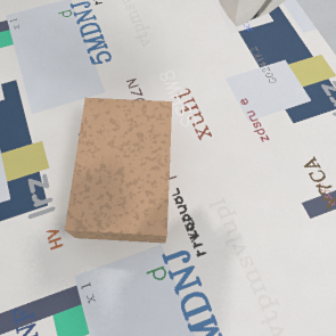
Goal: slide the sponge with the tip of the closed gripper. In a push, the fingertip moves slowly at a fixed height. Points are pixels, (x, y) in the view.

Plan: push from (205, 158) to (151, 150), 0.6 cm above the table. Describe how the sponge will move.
It slides, and turns counterclockwise by about 25° (seen from above).
